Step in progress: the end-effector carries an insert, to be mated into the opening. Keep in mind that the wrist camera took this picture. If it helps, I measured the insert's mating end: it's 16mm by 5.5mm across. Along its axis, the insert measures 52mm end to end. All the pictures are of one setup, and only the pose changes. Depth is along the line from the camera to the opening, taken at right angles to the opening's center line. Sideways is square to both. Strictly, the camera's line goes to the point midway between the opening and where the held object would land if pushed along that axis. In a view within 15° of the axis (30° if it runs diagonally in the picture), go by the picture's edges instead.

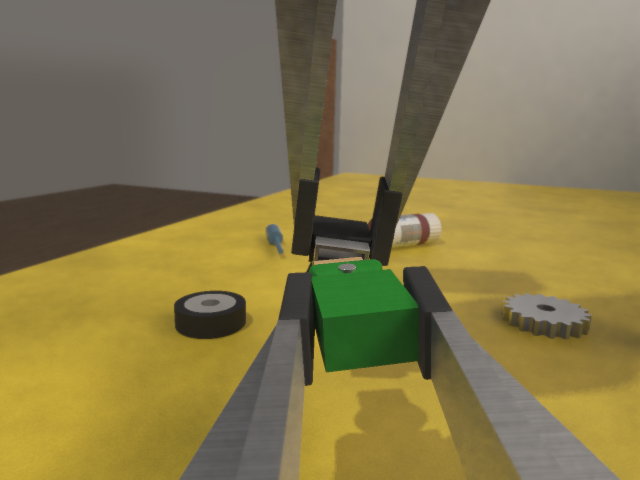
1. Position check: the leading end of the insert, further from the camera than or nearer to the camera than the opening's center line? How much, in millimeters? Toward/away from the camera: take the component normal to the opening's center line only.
0.9 mm nearer
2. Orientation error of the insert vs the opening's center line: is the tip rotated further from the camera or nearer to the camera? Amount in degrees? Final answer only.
1° nearer
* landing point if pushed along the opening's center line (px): (337, 256)
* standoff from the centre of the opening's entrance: 10.0 mm

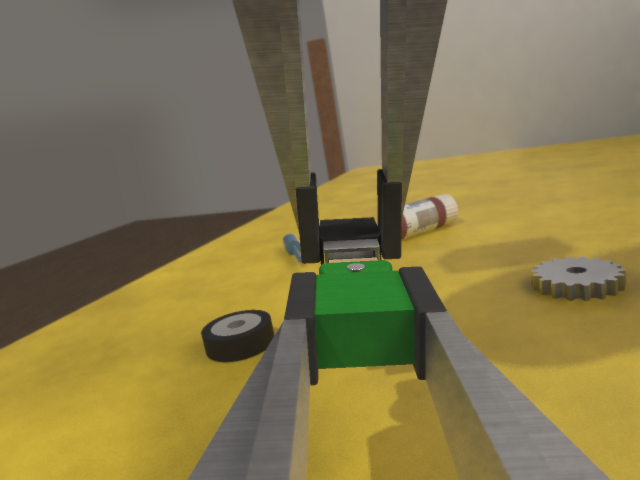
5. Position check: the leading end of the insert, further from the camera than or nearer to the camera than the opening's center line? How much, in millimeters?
0.0 mm
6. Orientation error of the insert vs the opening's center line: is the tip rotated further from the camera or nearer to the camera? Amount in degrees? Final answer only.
0°
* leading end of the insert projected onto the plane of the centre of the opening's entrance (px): (352, 259)
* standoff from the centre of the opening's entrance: 6.6 mm

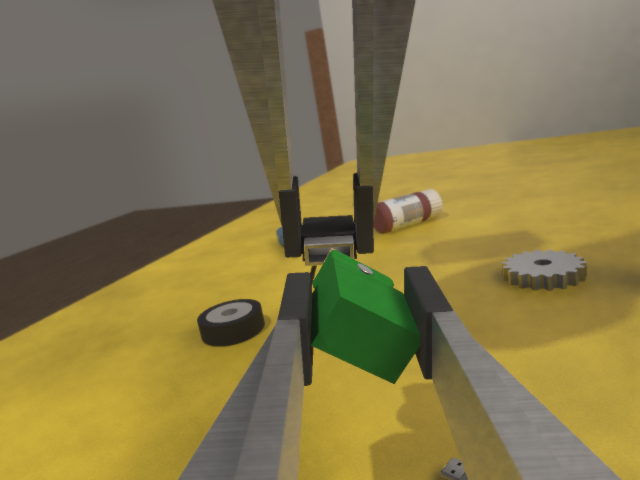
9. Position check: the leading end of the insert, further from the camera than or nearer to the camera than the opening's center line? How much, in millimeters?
5.3 mm nearer
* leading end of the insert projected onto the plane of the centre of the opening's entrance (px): (344, 240)
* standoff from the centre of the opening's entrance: 27.3 mm

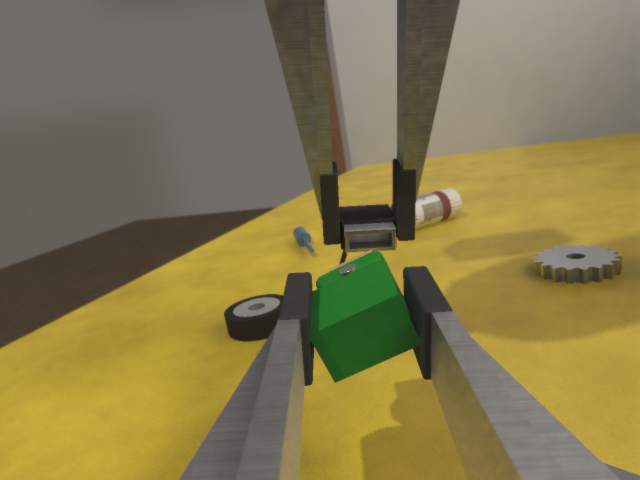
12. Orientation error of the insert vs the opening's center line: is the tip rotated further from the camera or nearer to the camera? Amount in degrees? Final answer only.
0°
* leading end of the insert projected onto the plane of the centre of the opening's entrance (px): (349, 245)
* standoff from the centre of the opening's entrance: 24.0 mm

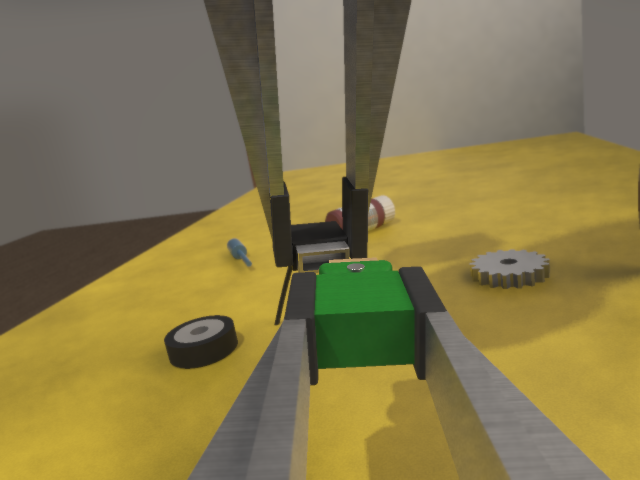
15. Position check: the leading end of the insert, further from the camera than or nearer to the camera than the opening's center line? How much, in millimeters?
1.0 mm nearer
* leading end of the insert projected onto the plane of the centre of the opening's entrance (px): (341, 248)
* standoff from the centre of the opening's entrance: 19.9 mm

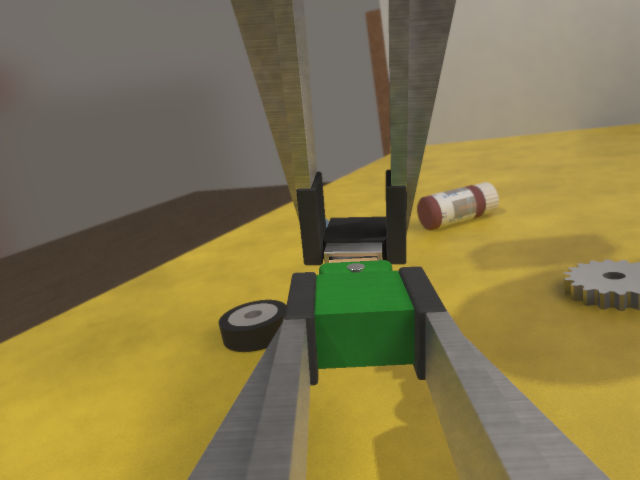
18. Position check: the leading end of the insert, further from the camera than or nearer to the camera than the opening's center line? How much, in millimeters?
0.1 mm further
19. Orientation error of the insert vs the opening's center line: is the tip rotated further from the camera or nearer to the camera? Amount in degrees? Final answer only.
4° further
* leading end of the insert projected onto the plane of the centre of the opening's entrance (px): (353, 264)
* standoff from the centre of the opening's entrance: 1.2 mm
